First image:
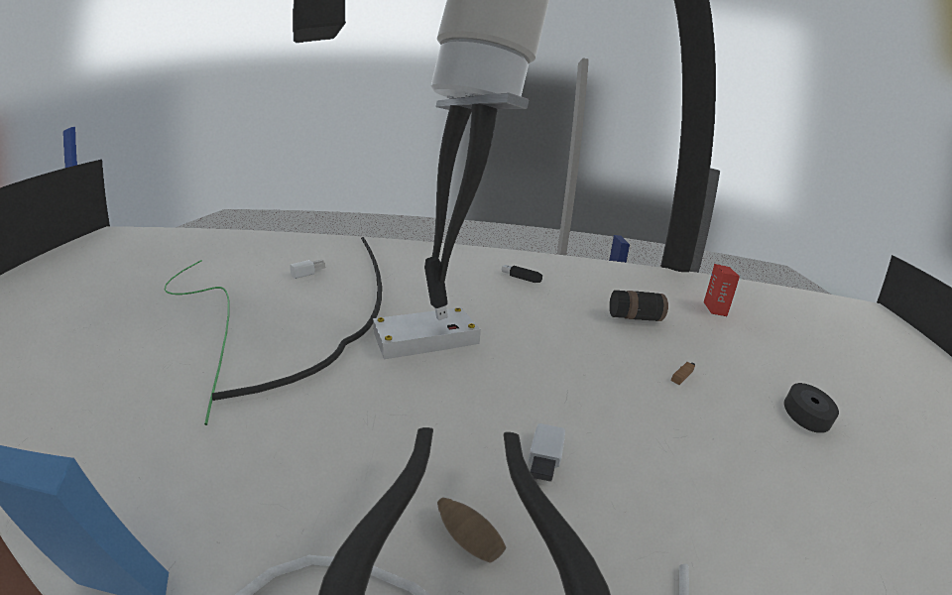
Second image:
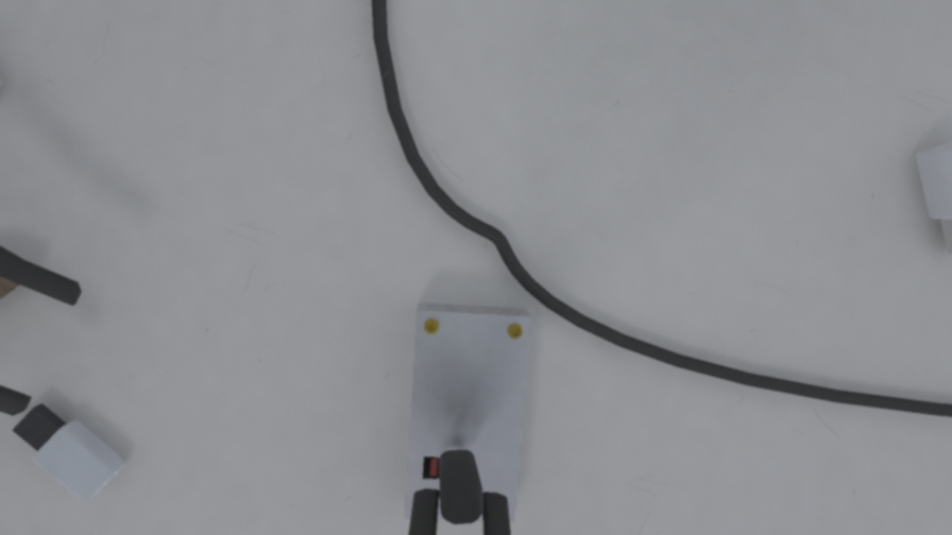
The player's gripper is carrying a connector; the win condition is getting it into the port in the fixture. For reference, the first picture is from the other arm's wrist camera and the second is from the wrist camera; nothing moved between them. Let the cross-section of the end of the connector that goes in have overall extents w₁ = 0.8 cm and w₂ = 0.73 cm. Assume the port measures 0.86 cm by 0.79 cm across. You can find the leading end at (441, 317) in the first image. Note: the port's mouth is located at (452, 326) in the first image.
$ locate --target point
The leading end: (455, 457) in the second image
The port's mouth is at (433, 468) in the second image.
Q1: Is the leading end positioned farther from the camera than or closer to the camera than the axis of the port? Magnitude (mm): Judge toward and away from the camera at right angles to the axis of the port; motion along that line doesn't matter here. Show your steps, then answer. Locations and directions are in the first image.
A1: The first image: leading end at (441, 317), port at (452, 326)
The second image: leading end at (455, 457), port at (433, 468)
Let g be the gap along the axis, d the offset away from the first image's camera, and s the offset to the right in the first image
s ≈ -9.0 mm
In the first image it looks 7.0 mm out along the axis: 0.88 g + 0.48 d + 0.01 s = 7.0
In the second image it looks 7.5 mm across the axis (right is positive): 0.92 d - 0.38 s = 7.5
Solving: g = 5.6 mm, d = 4.4 mm
So: 4.4 mm farther

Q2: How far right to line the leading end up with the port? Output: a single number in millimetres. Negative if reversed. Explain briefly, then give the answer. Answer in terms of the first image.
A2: Leading end at (441, 317), port at (452, 326)
Gap along the axis ≈ 5.6 mm
Pushed straight in, it lands at (441, 323)
Its miss has a component of 11.4 px left
Scale that way ≈ 1.27 px/mm
Offset = 11.4 / 1.27 = 9.0 mm
So: 9.0

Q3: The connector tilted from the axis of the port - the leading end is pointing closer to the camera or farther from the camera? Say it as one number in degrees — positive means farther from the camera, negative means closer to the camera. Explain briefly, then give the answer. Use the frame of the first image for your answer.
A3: Leading end at (441, 317)
30 mm back along its center line: (436, 283)
If it were straight, that would be at (442, 281)
The difference has a component of 0.9 px closer to the camera
At about 0.51 px/mm, that's 0.9 / 0.51 = 1.8 mm
Its tail end leans asin(1.8 / 30) = 3° that way, so its leading end points farther from the camera
So: 3

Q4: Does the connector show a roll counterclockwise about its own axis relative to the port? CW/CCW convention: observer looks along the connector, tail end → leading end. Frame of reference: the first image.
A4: yes

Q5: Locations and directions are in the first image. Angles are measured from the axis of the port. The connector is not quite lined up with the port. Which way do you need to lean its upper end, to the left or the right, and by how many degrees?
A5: To the right, 10°

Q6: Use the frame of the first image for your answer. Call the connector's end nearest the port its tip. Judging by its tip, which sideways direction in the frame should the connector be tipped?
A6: Left
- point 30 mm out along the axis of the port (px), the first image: (454, 291)
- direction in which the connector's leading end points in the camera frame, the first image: [0.09, 0.88, 0.46]
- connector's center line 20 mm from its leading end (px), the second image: (458, 474)
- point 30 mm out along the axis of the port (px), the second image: (432, 512)
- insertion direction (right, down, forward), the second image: [-0.05, -0.12, 0.99]
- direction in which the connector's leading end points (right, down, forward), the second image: [-0.07, 0.06, 1.00]
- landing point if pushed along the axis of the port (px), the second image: (455, 450)

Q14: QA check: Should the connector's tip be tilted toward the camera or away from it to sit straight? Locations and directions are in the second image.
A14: The tip should be tilted 10° toward the camera.

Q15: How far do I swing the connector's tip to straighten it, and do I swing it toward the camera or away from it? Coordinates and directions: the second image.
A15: 10°, toward the camera
